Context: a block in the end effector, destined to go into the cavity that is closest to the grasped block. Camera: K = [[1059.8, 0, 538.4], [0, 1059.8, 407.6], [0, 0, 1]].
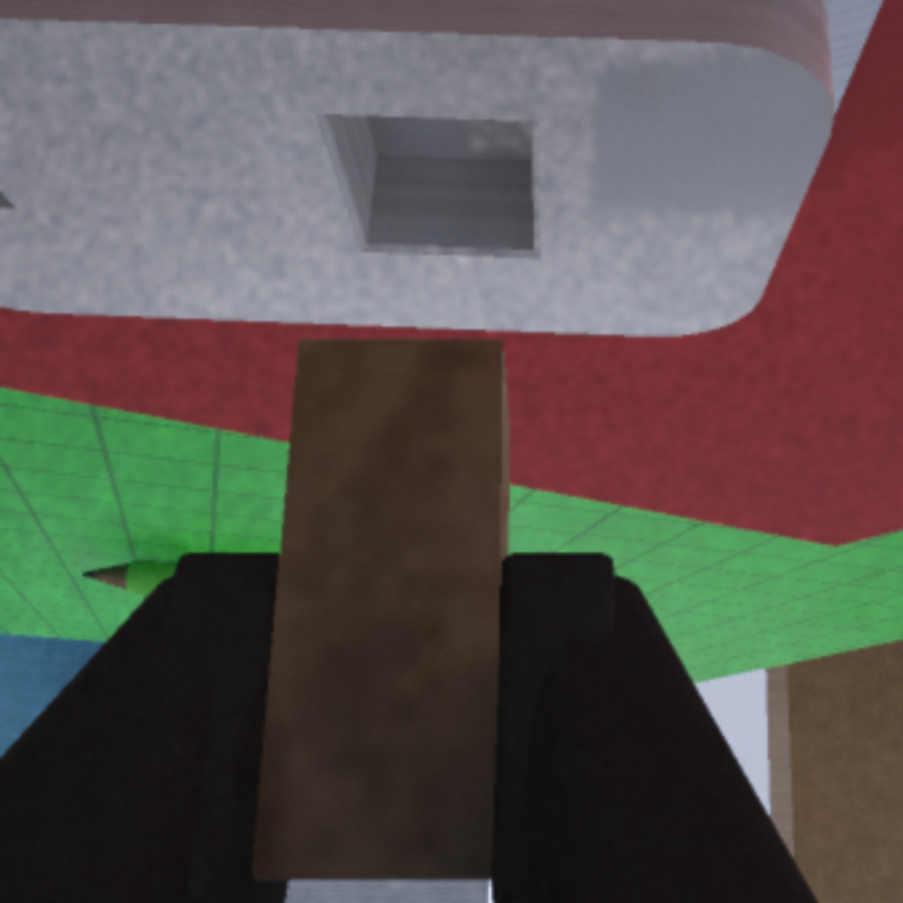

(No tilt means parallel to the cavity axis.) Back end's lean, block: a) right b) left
a
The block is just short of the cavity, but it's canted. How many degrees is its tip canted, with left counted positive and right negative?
+3°
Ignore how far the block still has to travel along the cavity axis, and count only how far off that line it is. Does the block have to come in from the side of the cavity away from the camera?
No
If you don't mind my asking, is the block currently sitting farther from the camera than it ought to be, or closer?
closer
